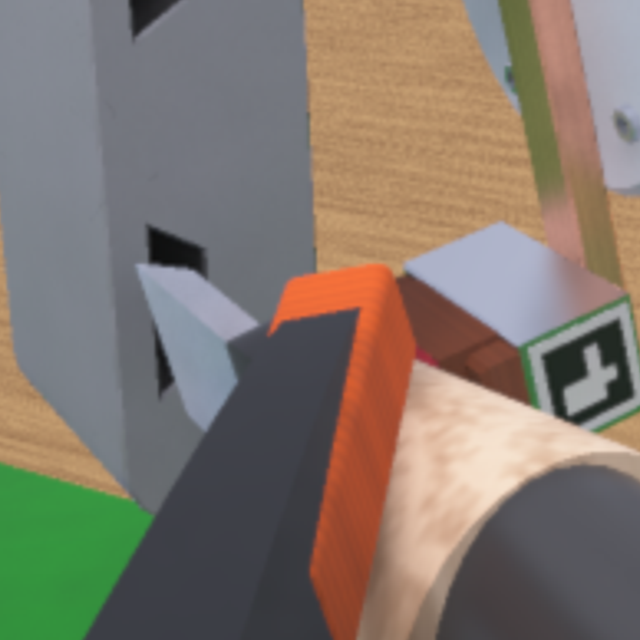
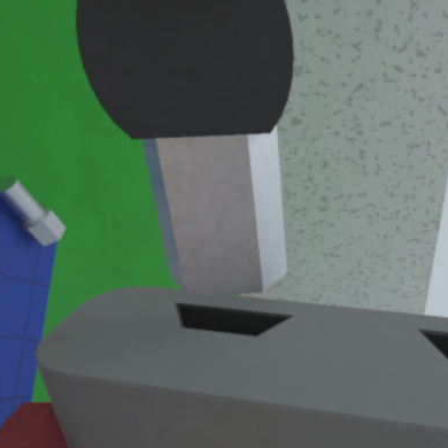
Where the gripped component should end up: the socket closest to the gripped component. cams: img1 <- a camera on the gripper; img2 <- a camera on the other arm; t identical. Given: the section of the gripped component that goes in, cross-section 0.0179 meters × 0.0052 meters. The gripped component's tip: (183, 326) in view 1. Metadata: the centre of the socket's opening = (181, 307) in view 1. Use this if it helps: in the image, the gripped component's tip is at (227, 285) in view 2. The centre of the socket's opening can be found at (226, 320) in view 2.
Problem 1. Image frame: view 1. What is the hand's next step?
Turn the gripped component 14° clockwise, as seen from its tail end. Move the gripped component 1.8 mm to the right. Then push it straight in.
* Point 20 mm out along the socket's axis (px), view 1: (260, 372)
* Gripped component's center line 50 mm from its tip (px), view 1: (426, 545)
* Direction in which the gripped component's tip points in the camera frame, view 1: [-0.59, -0.22, 0.78]
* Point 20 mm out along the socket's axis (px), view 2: (210, 194)
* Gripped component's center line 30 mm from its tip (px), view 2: (196, 69)
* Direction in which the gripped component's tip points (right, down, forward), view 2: [0.03, 0.88, 0.47]
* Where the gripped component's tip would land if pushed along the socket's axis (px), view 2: (230, 313)
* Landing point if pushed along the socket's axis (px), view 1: (164, 311)
